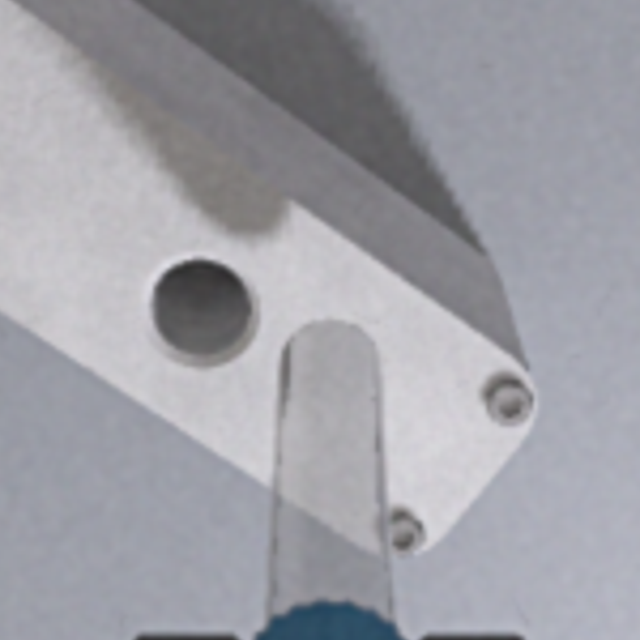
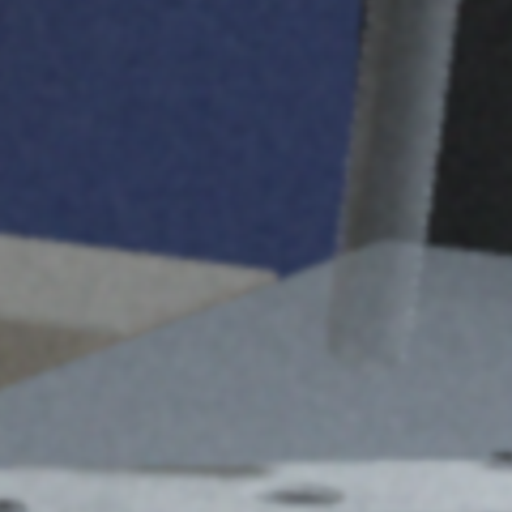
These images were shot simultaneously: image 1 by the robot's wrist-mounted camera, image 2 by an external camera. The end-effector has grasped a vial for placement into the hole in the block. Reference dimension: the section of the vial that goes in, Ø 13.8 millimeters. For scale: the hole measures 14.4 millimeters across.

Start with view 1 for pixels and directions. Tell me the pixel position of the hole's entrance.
[200, 310]
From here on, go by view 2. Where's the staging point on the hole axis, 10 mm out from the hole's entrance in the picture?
[297, 432]
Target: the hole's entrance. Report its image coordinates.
[293, 493]
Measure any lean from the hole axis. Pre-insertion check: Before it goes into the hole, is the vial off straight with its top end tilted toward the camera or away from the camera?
Its top end is tilted 3° toward the camera.
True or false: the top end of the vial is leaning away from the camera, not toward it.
False
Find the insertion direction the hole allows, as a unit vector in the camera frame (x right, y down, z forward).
[-0.07, 0.93, 0.35]
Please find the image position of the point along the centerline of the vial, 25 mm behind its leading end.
[382, 224]
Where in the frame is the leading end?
[361, 375]
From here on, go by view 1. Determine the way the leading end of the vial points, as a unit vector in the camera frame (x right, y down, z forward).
[0.00, -0.55, 0.84]
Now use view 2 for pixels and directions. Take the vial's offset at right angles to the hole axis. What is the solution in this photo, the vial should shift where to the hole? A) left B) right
A
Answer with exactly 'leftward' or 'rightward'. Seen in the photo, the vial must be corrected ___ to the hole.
leftward
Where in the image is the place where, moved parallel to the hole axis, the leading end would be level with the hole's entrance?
[355, 476]
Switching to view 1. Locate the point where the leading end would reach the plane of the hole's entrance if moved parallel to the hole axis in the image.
[329, 309]
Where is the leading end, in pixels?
[330, 349]
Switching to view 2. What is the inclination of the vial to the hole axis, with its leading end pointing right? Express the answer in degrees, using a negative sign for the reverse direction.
-4
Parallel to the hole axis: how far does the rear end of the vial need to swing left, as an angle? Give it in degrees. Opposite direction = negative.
4
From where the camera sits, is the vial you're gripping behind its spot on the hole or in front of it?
Behind
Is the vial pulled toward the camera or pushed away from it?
pushed
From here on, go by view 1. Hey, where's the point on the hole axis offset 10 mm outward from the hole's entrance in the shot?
[196, 334]
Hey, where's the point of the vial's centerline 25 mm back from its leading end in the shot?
[330, 435]
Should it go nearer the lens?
No
